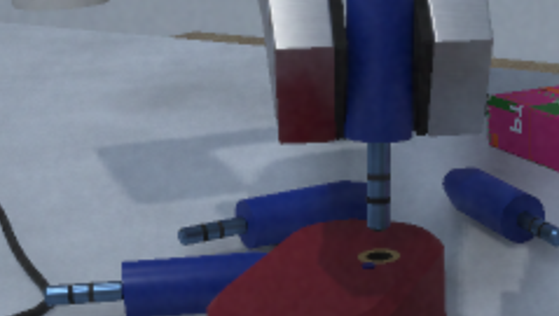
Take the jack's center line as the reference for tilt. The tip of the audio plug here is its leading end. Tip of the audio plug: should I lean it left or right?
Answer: Right.
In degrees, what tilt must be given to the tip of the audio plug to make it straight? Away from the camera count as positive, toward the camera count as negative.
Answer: +4°
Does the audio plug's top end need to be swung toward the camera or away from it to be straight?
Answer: The top end needs to be swung toward the camera.
